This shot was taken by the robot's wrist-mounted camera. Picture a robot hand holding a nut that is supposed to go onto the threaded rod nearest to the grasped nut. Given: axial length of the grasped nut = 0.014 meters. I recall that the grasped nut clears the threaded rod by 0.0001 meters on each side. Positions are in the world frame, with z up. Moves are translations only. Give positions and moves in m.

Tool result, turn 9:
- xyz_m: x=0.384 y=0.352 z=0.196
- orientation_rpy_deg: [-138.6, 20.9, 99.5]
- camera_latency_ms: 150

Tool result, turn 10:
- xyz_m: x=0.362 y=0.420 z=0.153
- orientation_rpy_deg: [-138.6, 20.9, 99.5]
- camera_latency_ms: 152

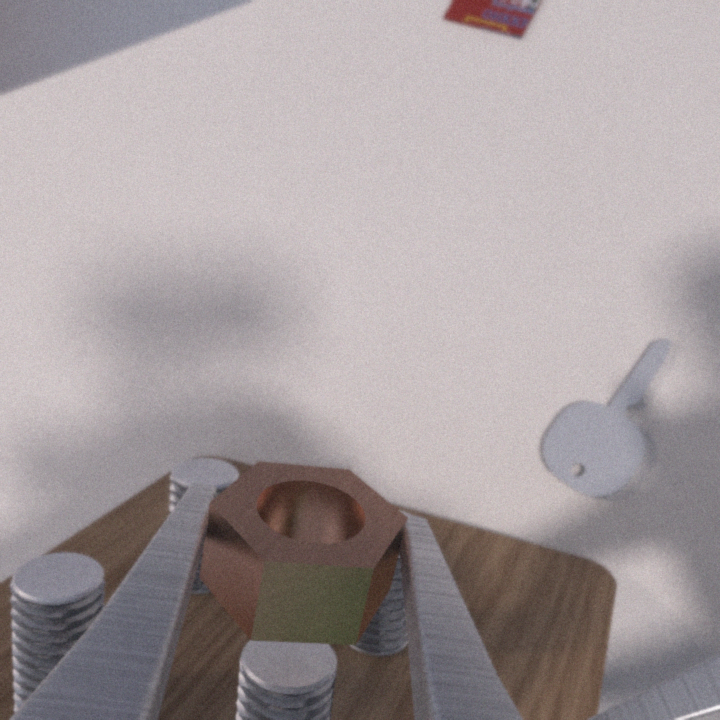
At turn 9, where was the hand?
x=0.384 y=0.352 z=0.196
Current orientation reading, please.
[-138.6, 20.9, 99.5]
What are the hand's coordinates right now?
x=0.362 y=0.420 z=0.153
